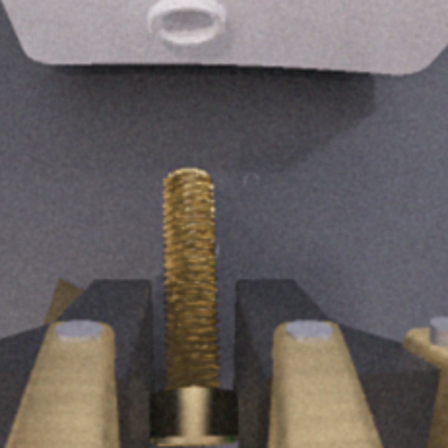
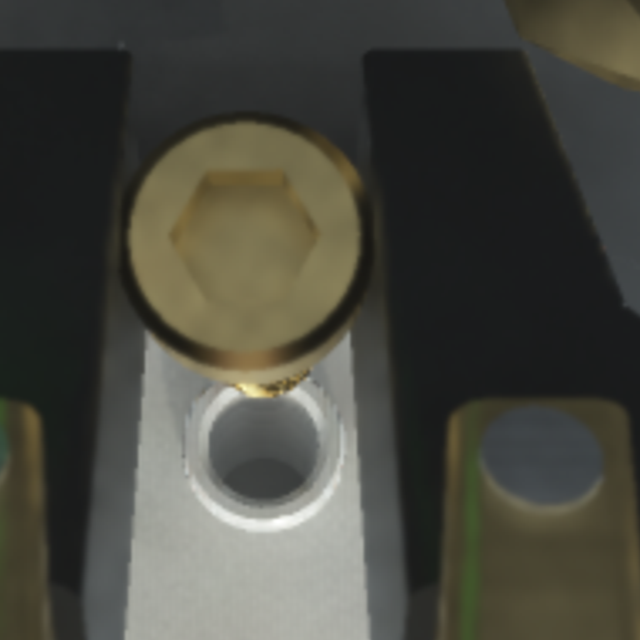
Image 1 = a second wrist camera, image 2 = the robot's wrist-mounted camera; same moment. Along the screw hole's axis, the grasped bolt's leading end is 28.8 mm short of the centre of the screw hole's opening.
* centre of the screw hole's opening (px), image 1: (187, 27)
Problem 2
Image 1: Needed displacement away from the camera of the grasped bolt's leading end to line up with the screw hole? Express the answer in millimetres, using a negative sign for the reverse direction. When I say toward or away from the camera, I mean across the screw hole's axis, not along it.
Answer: 0.9
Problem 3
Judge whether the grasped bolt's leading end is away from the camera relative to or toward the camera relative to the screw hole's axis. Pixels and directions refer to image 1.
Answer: toward
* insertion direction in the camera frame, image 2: [0.01, 0.51, 0.86]
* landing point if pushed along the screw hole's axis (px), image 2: (263, 451)
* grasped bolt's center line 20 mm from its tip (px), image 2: (255, 298)
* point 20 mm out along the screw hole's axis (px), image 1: (187, 130)
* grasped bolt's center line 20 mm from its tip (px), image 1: (191, 302)
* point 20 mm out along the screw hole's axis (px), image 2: (263, 367)
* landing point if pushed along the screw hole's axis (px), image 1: (187, 24)
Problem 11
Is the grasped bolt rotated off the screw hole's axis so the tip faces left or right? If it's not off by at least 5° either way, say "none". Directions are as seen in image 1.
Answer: none
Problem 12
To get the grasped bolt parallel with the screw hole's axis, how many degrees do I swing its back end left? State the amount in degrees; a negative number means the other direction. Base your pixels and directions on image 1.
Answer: 1
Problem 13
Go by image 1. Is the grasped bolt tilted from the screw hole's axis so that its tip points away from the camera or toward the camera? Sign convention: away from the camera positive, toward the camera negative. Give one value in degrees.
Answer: 12
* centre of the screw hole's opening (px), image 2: (263, 441)
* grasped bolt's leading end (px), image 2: (262, 340)
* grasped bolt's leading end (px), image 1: (188, 180)
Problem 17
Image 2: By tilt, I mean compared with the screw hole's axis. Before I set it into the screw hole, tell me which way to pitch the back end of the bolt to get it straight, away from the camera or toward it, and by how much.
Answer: Away from the camera by 12°
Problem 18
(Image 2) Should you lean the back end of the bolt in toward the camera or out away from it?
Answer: away
